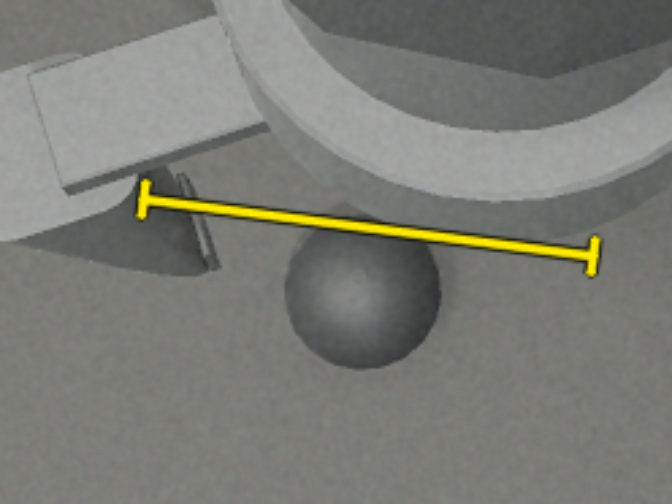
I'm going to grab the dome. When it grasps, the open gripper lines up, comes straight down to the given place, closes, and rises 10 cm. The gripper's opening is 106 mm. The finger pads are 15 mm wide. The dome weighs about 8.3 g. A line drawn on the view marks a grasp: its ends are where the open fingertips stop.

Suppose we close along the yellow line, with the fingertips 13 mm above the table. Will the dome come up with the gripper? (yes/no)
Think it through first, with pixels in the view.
Open fingertips: (143, 199) and (593, 256)
Way in: clear.
The fingers overlap it by 5 mm from their tips.
They meet a corner or a slope.
That's too steep for friction to hold.
Answer: no
